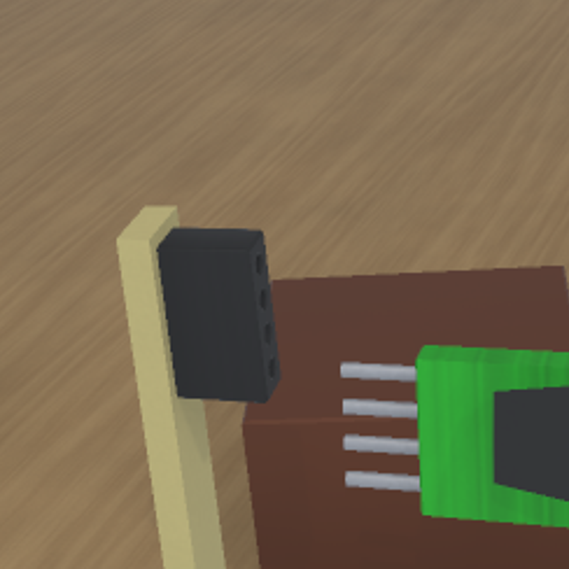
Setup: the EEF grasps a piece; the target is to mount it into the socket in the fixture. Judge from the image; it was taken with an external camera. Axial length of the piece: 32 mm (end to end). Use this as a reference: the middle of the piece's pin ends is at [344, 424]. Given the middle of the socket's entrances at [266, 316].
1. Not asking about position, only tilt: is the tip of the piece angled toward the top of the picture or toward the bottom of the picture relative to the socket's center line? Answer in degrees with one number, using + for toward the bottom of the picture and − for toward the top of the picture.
0.0

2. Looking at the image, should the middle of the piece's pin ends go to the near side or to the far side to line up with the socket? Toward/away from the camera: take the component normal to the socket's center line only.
near side

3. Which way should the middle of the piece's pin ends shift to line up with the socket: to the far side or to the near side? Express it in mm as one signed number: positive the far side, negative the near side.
-10.3

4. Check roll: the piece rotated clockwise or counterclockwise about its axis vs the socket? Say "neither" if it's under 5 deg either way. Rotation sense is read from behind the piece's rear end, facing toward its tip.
clockwise

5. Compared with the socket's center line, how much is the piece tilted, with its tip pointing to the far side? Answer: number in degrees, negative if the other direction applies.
-2.7

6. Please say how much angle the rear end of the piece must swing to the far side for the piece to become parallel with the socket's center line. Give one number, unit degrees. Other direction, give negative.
-2.7

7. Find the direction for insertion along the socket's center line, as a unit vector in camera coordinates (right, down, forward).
[-0.92, 0.03, 0.38]

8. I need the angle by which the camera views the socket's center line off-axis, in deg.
72.6 deg

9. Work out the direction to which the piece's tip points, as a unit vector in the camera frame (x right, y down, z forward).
[-0.94, 0.02, 0.34]

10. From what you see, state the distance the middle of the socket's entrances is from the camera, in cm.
23.0 cm

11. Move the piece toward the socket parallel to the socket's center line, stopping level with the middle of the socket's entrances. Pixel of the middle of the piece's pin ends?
[284, 419]
